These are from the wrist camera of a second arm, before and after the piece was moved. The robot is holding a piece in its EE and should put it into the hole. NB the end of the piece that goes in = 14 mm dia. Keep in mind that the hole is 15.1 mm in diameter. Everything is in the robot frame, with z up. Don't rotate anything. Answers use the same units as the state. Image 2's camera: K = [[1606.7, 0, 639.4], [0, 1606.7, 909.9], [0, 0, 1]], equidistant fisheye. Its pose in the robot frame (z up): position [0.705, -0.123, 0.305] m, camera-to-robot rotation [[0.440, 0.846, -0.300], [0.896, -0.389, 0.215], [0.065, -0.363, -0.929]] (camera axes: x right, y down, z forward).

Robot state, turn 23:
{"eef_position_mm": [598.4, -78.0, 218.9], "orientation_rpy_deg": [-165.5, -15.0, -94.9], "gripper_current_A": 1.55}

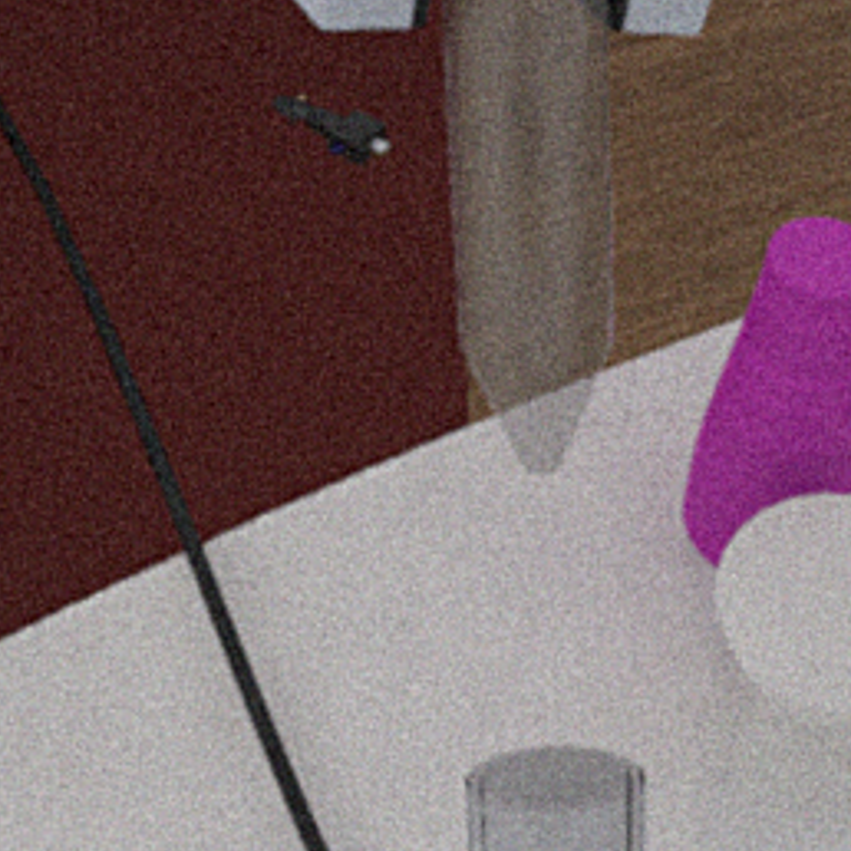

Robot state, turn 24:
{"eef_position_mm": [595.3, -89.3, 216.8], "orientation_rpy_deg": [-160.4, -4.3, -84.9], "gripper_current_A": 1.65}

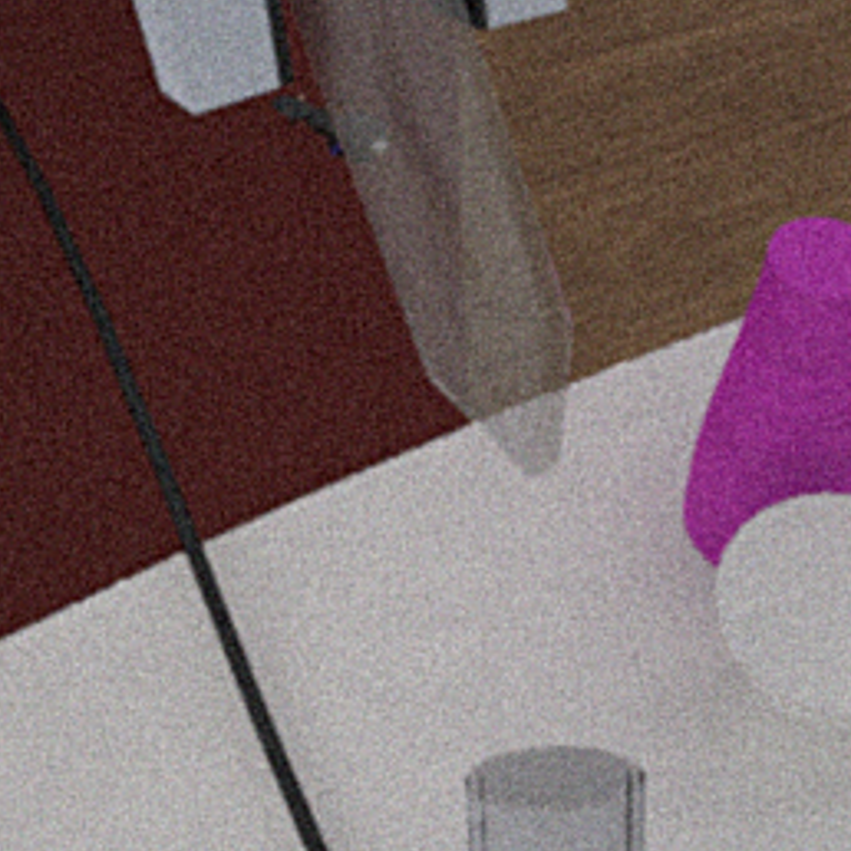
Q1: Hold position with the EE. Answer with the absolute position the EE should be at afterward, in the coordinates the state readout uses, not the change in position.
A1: [595.3, -89.3, 216.8]
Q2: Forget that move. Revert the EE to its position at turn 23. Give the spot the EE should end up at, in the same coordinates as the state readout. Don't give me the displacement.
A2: [598.4, -78.0, 218.9]
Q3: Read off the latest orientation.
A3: [-160.4, -4.3, -84.9]
